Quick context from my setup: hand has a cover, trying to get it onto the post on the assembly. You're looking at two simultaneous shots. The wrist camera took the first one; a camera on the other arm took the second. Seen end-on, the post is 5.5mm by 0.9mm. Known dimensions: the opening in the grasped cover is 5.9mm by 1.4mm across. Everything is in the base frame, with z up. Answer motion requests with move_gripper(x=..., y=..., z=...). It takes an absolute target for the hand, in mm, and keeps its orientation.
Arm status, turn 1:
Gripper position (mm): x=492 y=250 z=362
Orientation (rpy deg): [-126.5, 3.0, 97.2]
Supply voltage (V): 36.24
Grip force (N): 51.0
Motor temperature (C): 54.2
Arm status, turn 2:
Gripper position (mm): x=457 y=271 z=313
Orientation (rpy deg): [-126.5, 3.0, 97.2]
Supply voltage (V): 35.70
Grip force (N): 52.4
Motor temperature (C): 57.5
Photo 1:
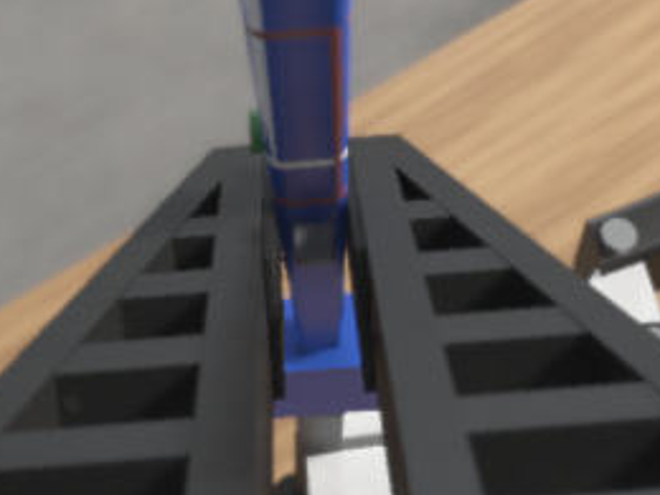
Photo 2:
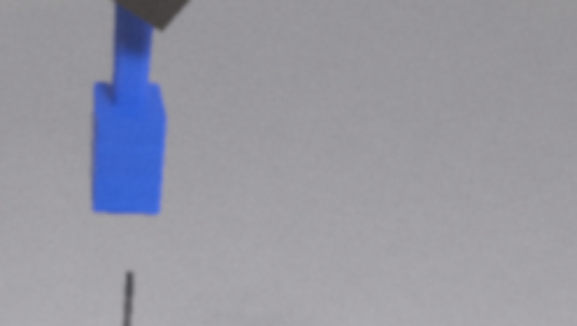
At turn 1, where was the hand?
x=492 y=250 z=362

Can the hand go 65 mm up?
move_gripper(x=457, y=271, z=378)
